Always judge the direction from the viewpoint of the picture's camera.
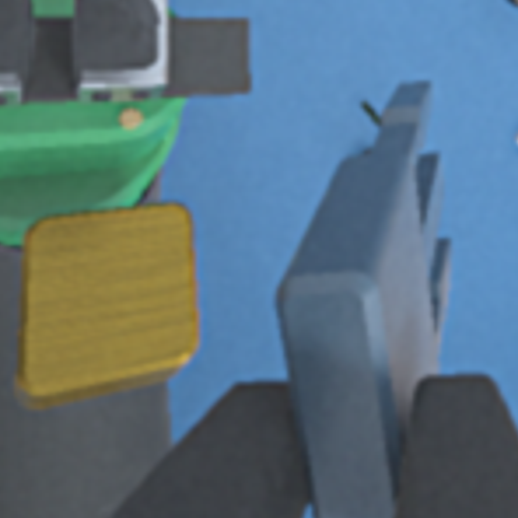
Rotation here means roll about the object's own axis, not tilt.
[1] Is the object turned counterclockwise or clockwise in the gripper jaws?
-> Counterclockwise

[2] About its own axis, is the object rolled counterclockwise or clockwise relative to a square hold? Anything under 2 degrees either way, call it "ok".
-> Counterclockwise
